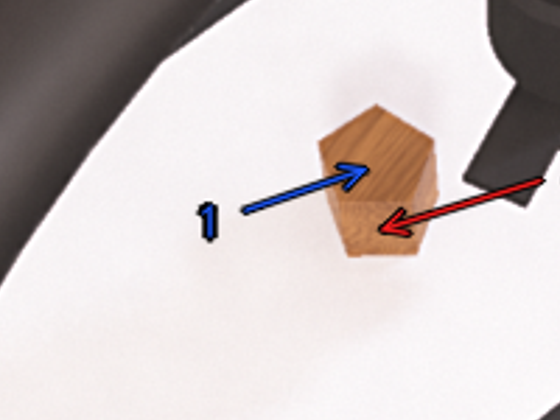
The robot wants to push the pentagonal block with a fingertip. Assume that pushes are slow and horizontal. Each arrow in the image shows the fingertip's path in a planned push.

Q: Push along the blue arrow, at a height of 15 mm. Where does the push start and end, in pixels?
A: From (245, 210) to (364, 169)

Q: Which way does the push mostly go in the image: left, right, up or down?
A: right

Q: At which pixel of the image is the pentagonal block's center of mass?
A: (379, 185)

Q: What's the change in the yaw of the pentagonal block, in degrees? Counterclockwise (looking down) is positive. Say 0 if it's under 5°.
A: -45
